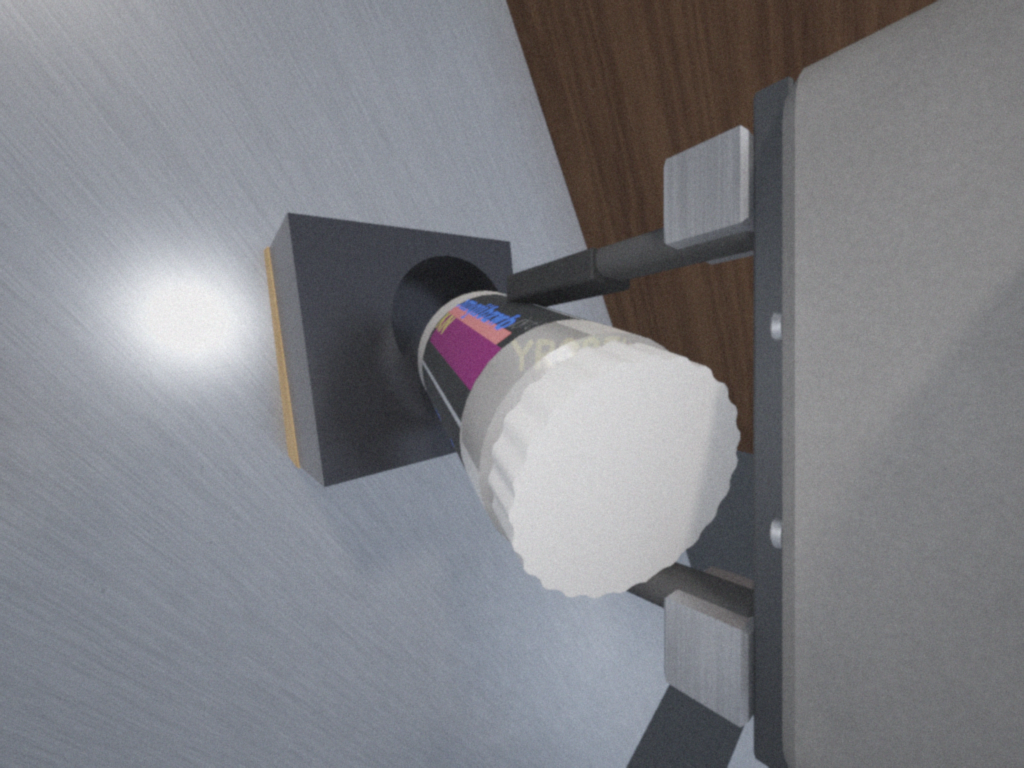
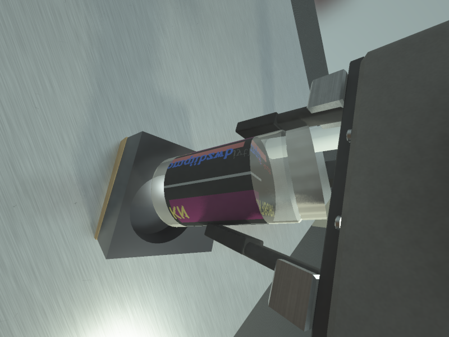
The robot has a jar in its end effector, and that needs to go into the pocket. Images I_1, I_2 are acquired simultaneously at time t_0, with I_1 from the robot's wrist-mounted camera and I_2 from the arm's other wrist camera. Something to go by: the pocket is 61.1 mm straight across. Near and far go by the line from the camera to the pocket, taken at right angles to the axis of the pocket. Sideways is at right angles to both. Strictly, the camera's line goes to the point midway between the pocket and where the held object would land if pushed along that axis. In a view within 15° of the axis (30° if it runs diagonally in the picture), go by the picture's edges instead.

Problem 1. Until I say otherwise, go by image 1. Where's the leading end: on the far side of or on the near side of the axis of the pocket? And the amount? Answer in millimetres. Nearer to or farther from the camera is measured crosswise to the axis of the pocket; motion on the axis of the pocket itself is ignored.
far side, 1 mm
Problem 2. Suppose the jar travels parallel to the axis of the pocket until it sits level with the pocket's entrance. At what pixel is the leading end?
[464, 358]
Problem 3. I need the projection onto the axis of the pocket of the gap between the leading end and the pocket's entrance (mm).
16 mm
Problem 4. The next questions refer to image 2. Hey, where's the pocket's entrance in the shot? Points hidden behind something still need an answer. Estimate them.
[166, 208]
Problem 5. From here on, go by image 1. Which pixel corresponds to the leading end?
[483, 356]
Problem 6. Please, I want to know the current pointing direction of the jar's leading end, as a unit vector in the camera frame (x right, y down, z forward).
[-0.35, -0.30, 0.89]
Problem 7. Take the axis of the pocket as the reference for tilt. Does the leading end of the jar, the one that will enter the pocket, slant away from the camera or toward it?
away
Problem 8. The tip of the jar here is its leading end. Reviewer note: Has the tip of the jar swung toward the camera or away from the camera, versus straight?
The tip has swung 20° away from the camera.
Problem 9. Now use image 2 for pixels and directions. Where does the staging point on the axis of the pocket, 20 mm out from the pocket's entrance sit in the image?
[177, 213]
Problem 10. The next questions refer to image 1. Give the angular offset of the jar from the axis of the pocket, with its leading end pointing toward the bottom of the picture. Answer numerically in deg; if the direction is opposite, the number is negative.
-14
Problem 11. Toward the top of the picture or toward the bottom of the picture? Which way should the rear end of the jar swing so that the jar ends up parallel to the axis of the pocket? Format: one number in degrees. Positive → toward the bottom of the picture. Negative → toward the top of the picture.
-14
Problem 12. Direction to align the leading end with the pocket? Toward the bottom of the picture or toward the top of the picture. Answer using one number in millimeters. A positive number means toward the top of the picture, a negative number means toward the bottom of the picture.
+17
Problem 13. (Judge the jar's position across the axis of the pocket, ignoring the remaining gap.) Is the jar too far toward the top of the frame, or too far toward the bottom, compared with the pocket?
Too far toward the bottom
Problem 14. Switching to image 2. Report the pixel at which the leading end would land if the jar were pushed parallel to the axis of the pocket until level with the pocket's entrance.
[168, 189]
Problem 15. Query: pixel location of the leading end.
[176, 191]
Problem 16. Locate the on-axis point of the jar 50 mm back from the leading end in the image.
[230, 183]
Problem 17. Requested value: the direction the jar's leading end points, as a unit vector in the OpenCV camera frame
[-0.88, 0.17, 0.43]
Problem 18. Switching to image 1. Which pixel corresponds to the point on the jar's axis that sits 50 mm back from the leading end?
[526, 394]
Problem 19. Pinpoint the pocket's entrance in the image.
[455, 322]
